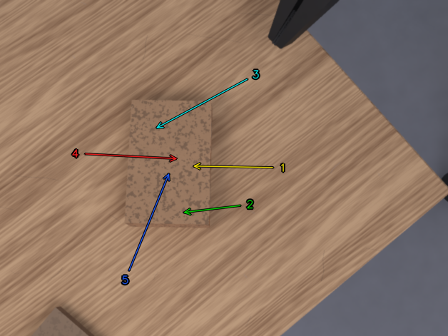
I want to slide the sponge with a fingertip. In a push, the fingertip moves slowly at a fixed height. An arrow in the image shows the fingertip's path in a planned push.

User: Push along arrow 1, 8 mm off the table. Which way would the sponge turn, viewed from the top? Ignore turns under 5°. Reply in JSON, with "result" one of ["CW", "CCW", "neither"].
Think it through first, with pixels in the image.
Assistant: The push goes from (272, 167) to (194, 166).
In the image, it goes mostly left.
The center of mass is at (170, 164).
The push's line passes through the center of mass.
Pushing left, through the center of mass, slides it with almost no turn.
Answer: {"result": "neither"}
